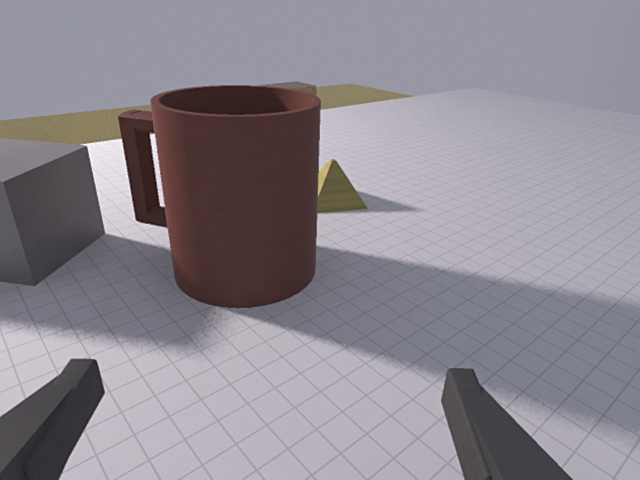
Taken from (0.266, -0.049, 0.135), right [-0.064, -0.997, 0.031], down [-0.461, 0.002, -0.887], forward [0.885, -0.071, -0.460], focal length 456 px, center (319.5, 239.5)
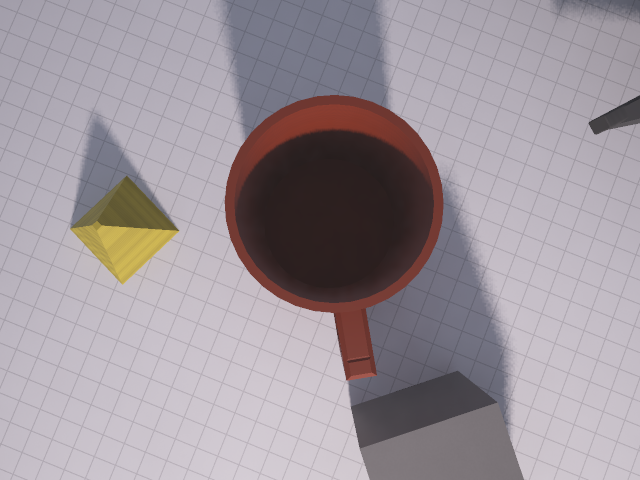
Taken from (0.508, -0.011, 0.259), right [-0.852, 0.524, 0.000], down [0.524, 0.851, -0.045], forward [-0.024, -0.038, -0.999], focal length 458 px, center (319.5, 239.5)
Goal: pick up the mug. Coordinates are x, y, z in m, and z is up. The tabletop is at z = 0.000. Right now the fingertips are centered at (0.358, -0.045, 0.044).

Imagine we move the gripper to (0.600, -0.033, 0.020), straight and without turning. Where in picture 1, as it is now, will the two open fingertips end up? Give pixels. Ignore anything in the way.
(206, 169) and (326, 173)

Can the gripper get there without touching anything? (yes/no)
no
